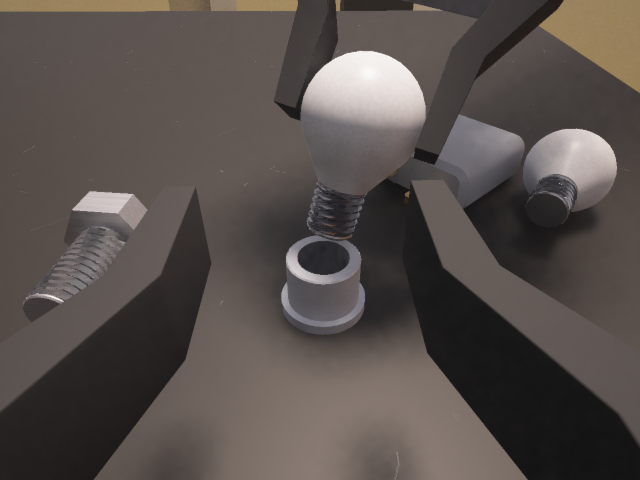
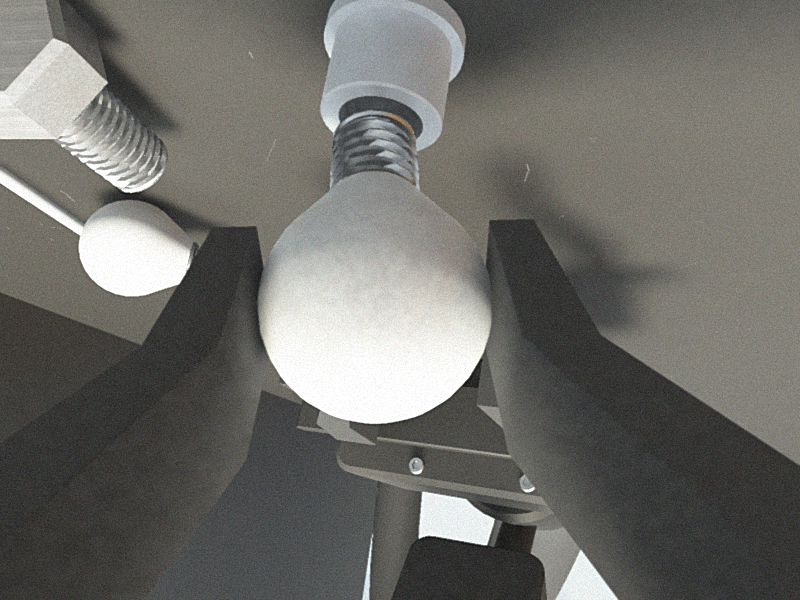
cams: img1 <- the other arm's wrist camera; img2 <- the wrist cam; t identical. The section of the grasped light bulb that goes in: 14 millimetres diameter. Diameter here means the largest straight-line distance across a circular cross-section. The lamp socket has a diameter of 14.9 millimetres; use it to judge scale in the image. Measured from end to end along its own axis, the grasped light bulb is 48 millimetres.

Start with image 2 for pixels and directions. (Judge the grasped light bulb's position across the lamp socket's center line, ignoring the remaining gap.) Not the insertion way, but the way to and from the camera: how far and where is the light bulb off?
5 mm too close to the camera

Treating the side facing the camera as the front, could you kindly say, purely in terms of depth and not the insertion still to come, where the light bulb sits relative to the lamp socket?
In front of it

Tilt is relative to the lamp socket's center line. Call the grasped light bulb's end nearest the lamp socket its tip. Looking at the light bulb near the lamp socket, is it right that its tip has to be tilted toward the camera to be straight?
Yes

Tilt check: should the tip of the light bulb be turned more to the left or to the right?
right

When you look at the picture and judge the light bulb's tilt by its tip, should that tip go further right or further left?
The tip should go further right.

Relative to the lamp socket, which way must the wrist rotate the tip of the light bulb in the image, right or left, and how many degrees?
Right, 7.4 degrees
